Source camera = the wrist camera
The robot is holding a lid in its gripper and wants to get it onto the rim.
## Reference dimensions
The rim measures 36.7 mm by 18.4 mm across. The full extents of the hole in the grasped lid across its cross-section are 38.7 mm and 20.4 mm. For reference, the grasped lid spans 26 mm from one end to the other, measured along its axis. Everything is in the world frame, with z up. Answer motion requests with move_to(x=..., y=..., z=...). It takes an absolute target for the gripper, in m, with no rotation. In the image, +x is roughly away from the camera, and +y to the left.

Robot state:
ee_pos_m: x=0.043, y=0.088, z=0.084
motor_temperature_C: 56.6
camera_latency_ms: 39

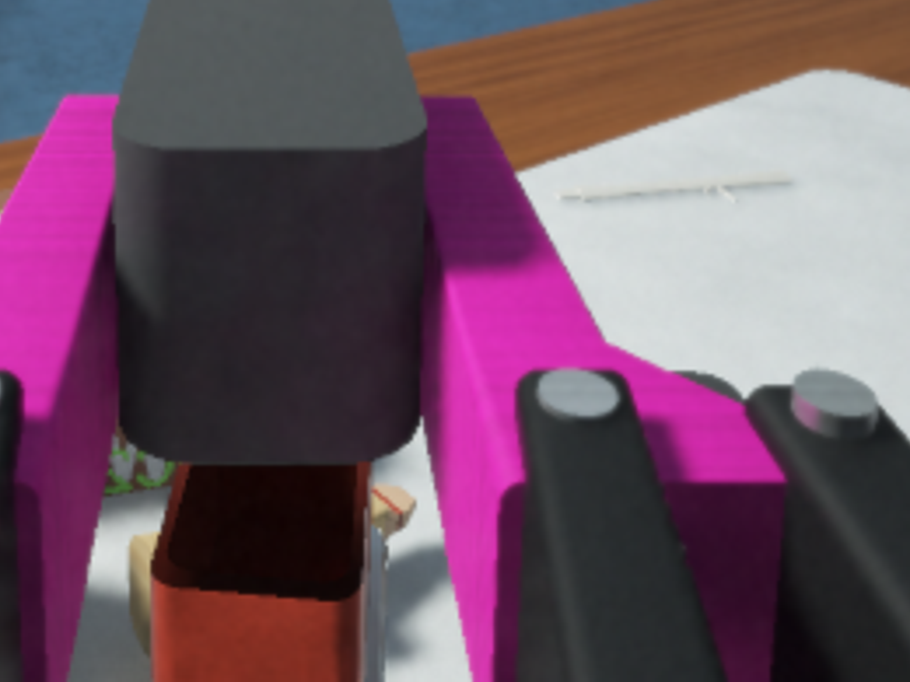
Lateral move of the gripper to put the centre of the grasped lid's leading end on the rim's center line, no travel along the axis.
move_to(x=0.046, y=0.087, z=0.084)

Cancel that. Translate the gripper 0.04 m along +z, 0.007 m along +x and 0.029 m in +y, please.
move_to(x=0.050, y=0.117, z=0.124)

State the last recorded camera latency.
39 ms
